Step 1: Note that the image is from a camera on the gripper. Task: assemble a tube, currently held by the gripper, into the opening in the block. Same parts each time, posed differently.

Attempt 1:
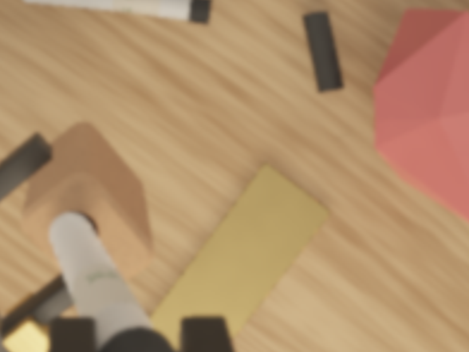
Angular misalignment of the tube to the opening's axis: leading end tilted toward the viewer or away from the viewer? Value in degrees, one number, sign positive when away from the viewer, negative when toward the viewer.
11

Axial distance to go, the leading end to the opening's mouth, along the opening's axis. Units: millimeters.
2 mm

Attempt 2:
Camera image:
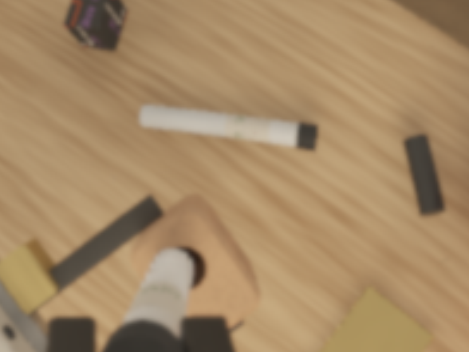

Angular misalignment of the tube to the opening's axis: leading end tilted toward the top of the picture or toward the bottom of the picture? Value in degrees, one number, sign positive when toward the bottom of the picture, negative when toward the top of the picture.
0

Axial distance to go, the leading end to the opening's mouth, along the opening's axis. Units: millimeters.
Hard to tell when looking along the axis: roughly 0 to 4 mm. A side view would settle it.

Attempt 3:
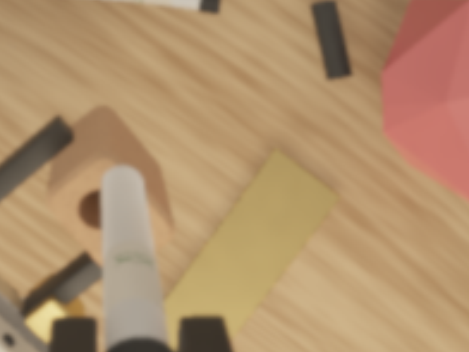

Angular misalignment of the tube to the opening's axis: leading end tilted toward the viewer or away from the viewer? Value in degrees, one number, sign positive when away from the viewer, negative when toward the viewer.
0

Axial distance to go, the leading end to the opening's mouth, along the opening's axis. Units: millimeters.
8 mm
